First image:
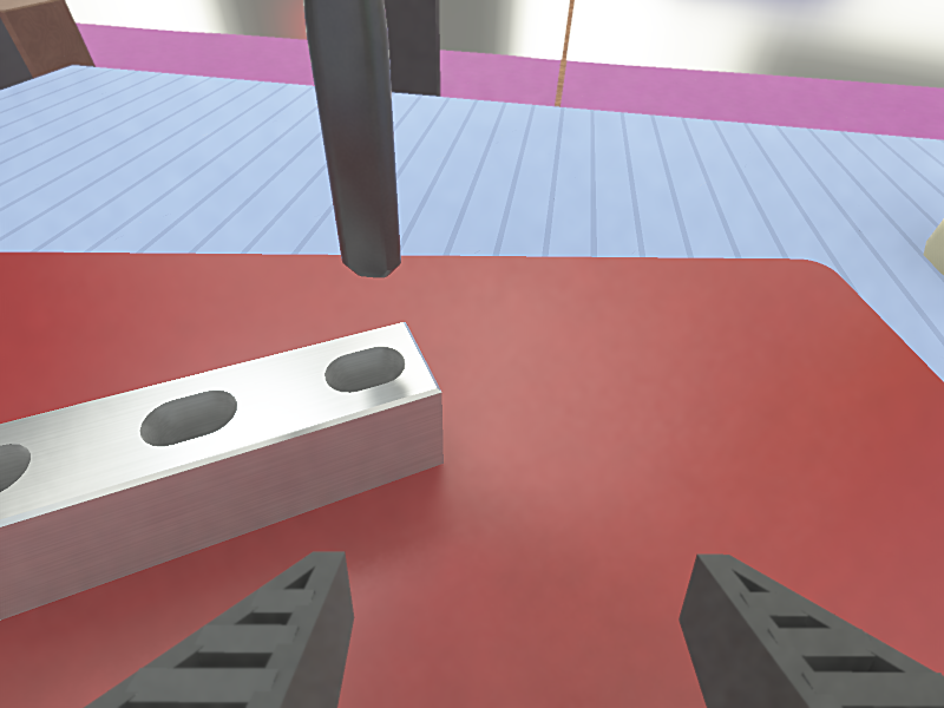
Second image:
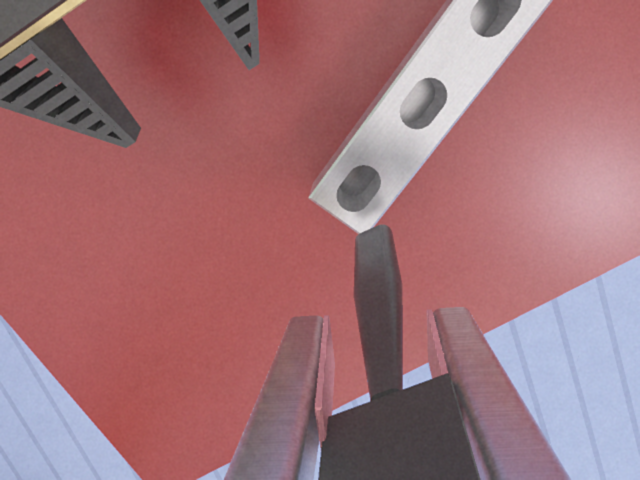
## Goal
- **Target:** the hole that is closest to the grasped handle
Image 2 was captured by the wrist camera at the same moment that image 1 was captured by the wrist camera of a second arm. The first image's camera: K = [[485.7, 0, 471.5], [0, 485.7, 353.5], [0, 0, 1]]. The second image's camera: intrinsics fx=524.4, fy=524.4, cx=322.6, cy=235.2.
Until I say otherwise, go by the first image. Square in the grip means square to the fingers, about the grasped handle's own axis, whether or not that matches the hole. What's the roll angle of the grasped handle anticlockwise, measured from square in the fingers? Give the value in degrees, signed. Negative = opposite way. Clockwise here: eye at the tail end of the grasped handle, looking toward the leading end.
+20.3

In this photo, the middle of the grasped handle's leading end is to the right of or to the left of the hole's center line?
Right

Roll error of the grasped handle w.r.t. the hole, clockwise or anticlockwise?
Clockwise

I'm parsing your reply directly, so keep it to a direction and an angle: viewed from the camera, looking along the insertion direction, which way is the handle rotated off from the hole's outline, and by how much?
clockwise 28.4°

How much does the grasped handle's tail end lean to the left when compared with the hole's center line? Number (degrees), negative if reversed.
-1.5

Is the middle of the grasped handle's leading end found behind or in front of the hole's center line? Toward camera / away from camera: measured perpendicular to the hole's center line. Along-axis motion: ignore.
Behind

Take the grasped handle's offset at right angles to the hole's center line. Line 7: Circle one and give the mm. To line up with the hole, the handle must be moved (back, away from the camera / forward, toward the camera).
Forward, toward the camera, 15 mm

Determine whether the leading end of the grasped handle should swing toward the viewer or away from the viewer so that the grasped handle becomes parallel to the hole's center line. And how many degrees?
0.0°
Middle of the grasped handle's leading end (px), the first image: [372, 272]
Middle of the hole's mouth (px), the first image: [365, 368]
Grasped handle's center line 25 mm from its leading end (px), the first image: [364, 189]
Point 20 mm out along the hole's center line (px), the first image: [356, 316]
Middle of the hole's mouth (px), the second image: [358, 188]
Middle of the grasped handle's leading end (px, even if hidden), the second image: [373, 235]
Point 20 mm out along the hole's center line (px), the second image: [359, 198]
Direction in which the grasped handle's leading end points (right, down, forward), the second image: [0.07, -0.31, 0.95]
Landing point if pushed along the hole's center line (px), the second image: [371, 220]
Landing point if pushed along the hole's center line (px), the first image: [381, 331]

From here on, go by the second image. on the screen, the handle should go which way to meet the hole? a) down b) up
b

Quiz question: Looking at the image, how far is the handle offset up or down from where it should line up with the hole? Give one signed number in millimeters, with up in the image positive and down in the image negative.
-15 mm
